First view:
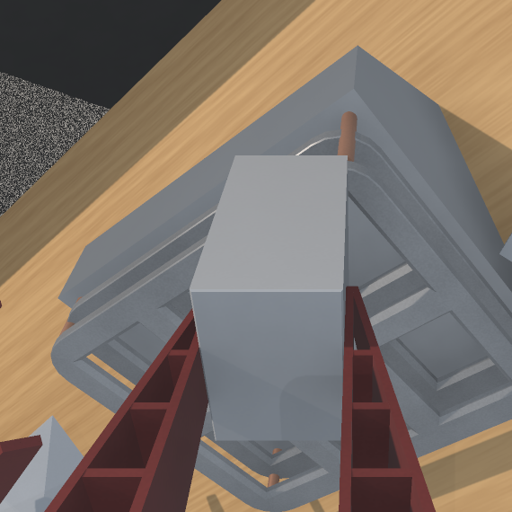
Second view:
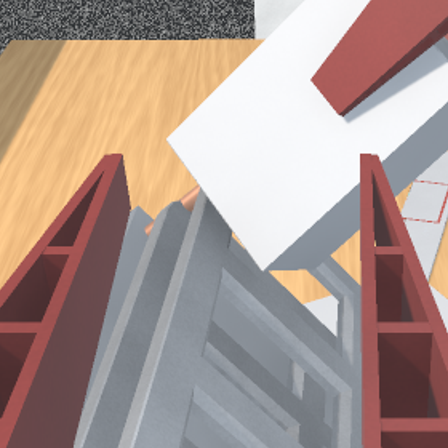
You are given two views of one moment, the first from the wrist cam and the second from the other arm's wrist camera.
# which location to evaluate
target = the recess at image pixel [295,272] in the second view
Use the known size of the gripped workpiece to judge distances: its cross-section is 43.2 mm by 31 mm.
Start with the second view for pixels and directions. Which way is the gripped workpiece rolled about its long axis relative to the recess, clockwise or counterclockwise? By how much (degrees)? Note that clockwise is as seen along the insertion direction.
36.7° clockwise

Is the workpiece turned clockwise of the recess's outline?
Yes.

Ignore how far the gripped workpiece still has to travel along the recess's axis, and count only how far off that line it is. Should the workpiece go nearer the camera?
No

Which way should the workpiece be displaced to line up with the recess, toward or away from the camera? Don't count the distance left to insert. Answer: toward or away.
away

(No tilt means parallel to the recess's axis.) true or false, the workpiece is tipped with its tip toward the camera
true

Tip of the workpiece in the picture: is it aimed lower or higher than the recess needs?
lower

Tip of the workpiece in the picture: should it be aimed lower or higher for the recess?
higher
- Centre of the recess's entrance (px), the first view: (347, 269)
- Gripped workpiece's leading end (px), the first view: (295, 223)
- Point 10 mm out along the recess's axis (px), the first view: (346, 290)
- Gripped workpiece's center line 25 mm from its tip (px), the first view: (288, 269)
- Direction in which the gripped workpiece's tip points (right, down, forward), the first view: [0.00, -0.60, 0.80]
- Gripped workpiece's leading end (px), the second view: (241, 207)
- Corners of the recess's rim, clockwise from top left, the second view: (246, 190), (349, 292), (347, 357), (233, 248)
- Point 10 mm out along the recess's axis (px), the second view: (323, 252)
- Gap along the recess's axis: 2.9 mm
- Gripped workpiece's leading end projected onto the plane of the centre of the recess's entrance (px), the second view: (233, 213)
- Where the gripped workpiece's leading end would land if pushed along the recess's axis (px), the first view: (296, 218)

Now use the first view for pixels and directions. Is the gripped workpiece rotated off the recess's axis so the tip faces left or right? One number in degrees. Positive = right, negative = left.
-1.1

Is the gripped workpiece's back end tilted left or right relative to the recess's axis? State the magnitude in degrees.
1.1° right

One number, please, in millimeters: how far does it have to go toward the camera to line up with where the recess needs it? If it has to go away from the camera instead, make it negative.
-17.0 mm

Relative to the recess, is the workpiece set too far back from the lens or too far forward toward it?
Too far forward toward the lens, 17.0 mm.
